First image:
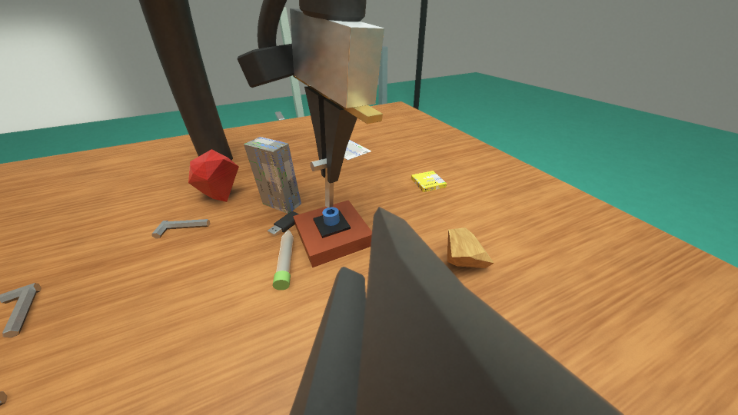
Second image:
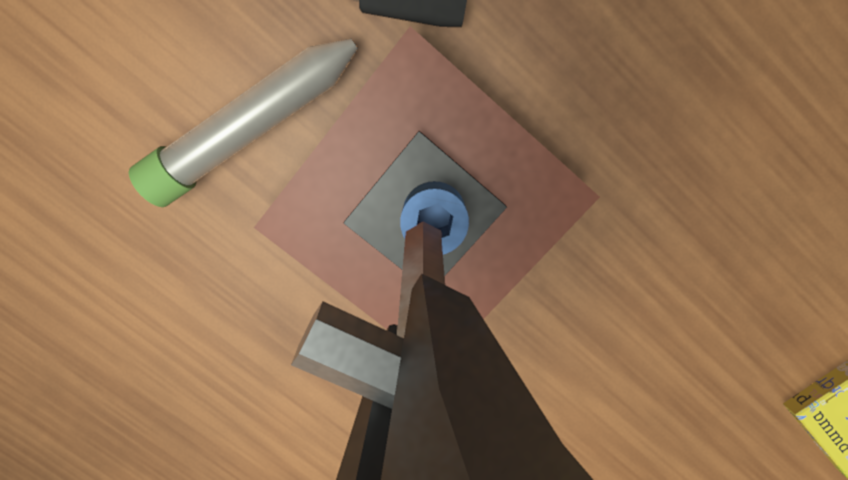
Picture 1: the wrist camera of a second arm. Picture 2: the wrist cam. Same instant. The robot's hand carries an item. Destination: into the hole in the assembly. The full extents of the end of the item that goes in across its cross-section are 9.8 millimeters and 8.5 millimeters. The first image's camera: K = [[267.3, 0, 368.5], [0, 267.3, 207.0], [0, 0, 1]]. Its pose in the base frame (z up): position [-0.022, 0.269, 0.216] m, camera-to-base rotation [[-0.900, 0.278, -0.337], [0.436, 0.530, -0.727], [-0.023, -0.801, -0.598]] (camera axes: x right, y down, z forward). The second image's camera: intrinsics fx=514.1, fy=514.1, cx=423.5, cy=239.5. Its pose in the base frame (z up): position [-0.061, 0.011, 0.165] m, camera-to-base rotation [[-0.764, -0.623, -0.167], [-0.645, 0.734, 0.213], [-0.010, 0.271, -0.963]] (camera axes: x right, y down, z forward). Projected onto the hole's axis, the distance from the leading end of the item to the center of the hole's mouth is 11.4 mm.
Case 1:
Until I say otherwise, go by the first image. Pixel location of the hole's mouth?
x=330, y=211
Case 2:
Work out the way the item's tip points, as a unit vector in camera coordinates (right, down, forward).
[-0.11, 0.77, 0.63]
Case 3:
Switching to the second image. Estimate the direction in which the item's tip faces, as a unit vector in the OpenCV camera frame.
[0.00, -0.40, 0.92]
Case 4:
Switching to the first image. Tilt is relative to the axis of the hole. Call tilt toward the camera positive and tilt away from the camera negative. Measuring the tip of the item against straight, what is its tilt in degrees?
-4°
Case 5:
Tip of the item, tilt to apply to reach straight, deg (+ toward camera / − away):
4°
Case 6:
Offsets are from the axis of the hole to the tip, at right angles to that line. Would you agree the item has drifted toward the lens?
Yes
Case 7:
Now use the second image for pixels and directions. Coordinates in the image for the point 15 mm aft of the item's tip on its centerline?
x=423, y=267
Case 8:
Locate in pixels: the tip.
x=423, y=239
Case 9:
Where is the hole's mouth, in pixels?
x=434, y=222
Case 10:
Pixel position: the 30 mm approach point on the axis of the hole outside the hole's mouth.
x=435, y=257
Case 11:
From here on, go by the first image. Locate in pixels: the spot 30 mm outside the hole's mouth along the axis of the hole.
x=327, y=189
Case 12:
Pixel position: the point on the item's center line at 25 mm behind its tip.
x=329, y=186
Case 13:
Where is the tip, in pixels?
x=329, y=205
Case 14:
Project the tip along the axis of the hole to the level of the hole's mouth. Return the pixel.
x=330, y=213
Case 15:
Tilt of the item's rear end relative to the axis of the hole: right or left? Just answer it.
Right
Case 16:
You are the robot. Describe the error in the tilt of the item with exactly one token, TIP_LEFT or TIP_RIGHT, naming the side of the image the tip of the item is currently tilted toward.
TIP_LEFT
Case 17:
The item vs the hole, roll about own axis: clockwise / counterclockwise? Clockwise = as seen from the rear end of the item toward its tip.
Counterclockwise
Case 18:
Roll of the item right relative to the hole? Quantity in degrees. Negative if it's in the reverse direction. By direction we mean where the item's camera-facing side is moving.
11
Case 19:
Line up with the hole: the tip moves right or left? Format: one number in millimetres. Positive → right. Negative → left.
0.5
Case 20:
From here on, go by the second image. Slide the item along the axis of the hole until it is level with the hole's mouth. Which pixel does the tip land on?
x=423, y=227
